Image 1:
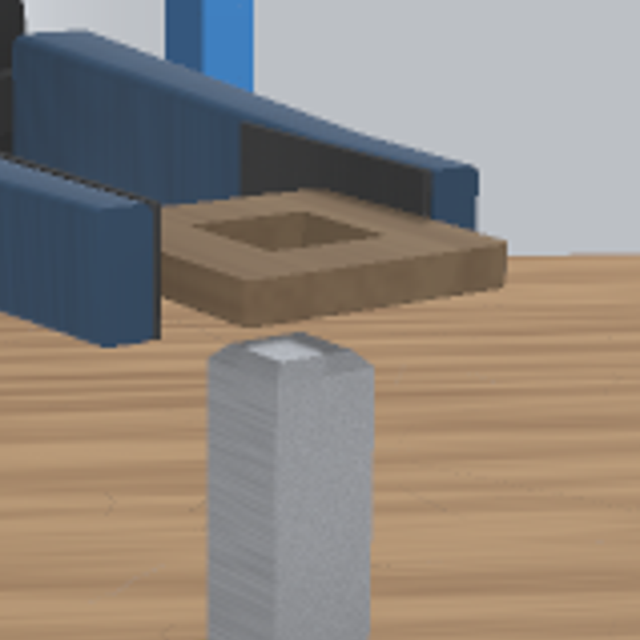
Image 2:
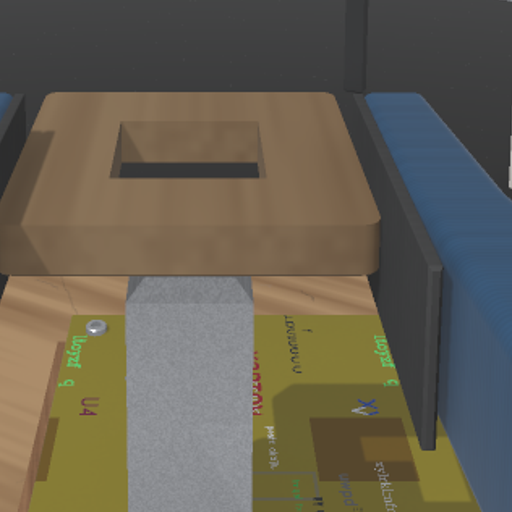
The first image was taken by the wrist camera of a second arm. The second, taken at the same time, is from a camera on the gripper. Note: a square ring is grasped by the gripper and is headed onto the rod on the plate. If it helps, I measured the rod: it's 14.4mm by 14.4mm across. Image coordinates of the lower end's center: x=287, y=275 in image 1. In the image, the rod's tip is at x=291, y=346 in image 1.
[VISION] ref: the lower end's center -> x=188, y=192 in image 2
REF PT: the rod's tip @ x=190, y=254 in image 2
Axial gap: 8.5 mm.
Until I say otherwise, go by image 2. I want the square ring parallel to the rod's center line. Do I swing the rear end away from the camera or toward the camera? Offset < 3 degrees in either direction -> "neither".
neither

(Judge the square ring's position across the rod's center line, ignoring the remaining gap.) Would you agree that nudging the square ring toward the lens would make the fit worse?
Yes
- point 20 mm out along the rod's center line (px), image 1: x=293, y=182
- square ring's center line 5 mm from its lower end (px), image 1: x=287, y=234
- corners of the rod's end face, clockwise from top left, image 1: x=230, y=342, x=300, y=331, x=352, y=349, x=281, y=361
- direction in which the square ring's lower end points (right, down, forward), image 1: [-0.04, 0.95, 0.31]
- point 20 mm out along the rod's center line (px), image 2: x=189, y=94
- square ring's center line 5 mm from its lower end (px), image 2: x=188, y=151
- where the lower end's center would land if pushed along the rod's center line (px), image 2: x=189, y=259
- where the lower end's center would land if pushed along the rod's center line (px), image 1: x=286, y=344

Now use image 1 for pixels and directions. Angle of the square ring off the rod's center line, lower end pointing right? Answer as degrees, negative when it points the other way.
0
